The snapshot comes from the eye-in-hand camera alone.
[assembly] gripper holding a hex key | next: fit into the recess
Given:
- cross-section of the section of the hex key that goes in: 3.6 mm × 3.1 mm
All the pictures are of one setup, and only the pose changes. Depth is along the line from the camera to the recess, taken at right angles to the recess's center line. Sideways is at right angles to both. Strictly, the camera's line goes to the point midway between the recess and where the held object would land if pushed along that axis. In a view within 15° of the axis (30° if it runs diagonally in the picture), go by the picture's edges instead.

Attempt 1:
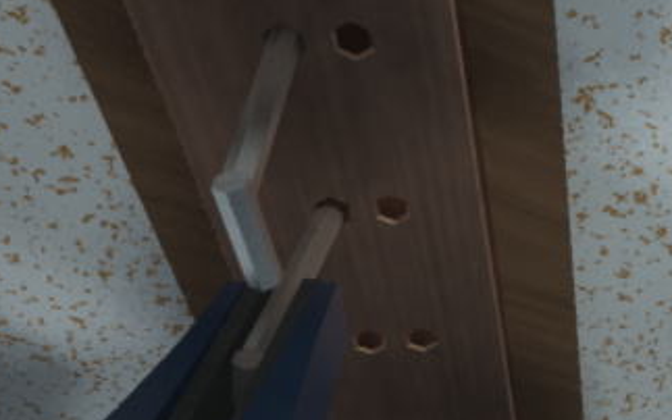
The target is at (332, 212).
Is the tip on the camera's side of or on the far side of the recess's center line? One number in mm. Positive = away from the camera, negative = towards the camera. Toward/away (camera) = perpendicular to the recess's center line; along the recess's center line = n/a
0.3
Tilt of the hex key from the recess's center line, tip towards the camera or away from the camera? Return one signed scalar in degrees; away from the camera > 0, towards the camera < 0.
6.6
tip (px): (330, 215)

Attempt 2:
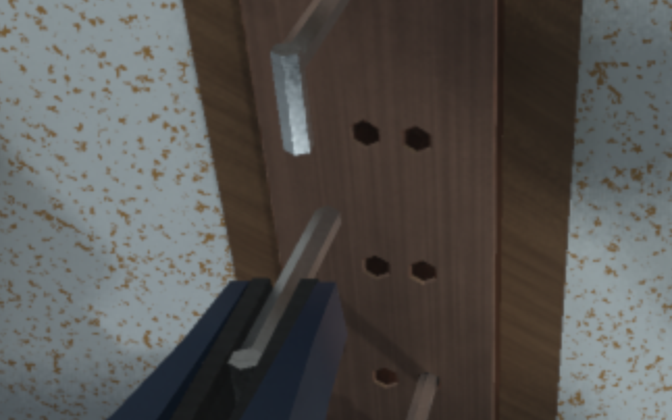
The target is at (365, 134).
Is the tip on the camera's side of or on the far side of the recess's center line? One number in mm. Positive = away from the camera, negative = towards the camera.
-2.3
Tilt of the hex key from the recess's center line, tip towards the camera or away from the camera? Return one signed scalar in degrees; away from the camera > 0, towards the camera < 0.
3.0
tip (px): (329, 215)

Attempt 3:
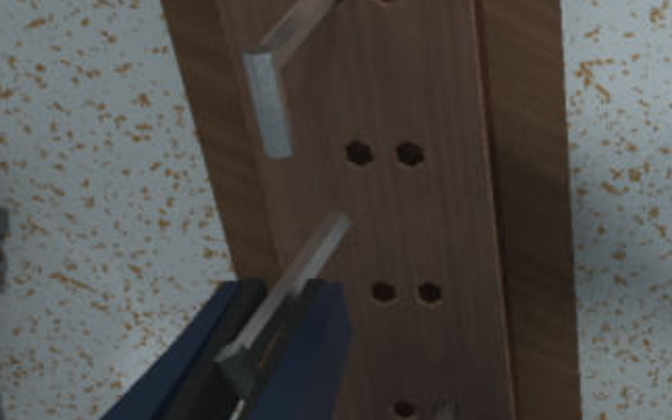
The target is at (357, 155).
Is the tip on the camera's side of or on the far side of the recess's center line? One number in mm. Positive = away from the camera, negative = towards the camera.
-3.4
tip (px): (338, 221)

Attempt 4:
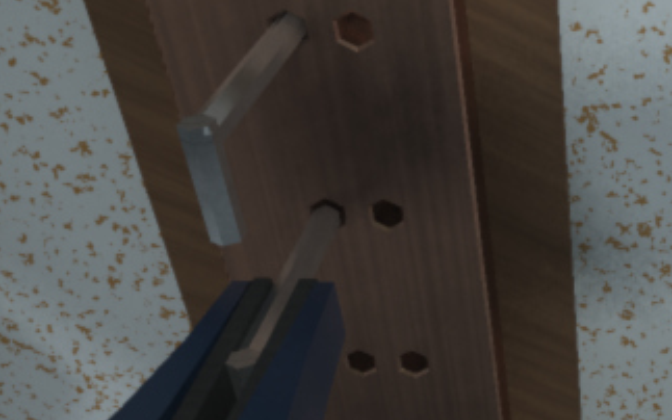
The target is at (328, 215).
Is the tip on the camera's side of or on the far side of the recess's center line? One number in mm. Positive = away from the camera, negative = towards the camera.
0.0
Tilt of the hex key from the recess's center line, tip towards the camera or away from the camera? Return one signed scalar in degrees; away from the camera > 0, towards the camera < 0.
0.0
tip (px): (328, 215)

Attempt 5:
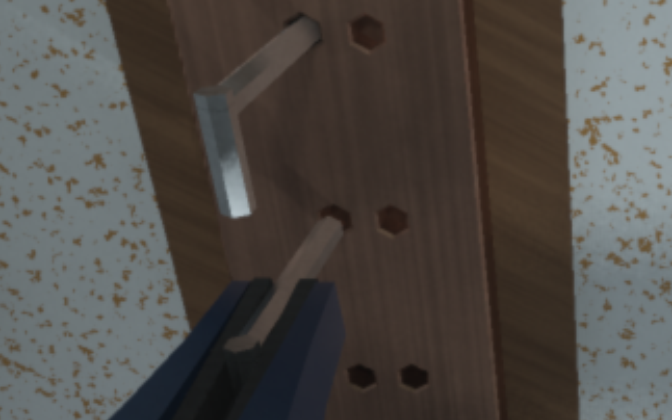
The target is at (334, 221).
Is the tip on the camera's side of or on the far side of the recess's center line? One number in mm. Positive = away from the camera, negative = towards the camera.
0.0
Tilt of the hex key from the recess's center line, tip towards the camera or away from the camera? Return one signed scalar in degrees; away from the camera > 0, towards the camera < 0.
-0.2
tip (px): (330, 227)

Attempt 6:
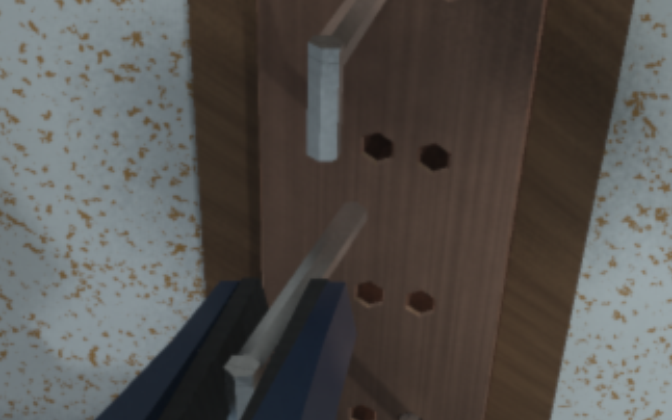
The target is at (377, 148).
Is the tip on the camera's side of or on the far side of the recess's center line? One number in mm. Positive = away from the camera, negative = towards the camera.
3.5
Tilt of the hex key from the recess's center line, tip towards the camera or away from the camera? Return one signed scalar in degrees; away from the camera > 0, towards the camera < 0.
-7.2
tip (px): (356, 210)

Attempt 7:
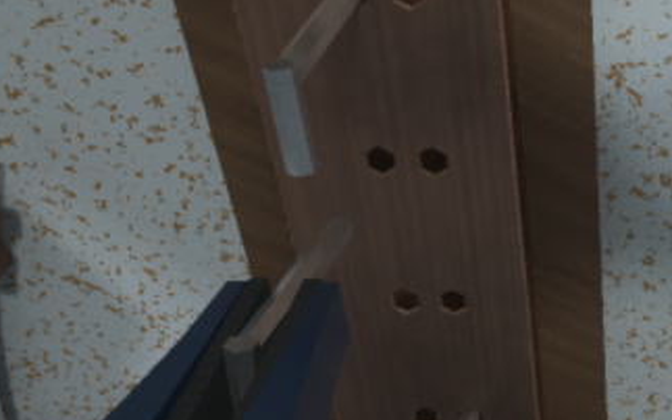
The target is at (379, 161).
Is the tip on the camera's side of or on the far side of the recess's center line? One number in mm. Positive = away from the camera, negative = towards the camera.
1.2
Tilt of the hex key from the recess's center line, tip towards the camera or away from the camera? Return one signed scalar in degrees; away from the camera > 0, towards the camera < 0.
4.5
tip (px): (341, 227)

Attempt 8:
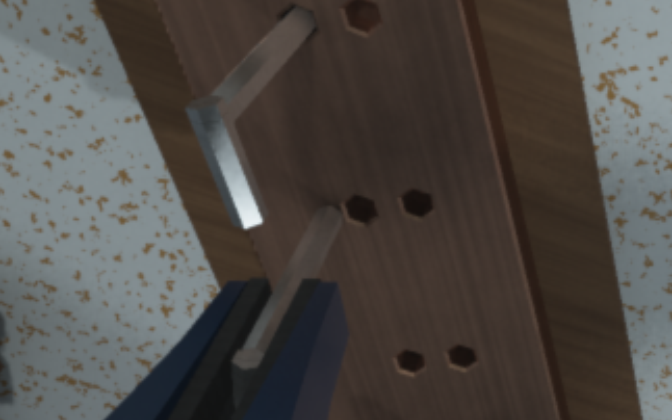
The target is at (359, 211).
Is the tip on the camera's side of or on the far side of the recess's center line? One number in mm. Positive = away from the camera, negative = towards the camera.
2.5
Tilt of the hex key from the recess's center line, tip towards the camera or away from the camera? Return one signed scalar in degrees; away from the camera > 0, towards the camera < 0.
-2.0
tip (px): (330, 215)
